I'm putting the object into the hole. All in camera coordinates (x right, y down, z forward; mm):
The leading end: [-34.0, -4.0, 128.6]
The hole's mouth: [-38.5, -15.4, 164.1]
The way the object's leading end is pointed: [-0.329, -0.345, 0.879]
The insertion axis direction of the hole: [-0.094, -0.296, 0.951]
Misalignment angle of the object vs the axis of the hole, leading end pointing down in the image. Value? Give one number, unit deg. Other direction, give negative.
-4.0
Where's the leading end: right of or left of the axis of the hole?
Right
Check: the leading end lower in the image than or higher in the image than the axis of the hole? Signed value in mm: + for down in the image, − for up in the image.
0.4
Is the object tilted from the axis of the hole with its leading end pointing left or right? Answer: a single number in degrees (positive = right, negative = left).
-13.8
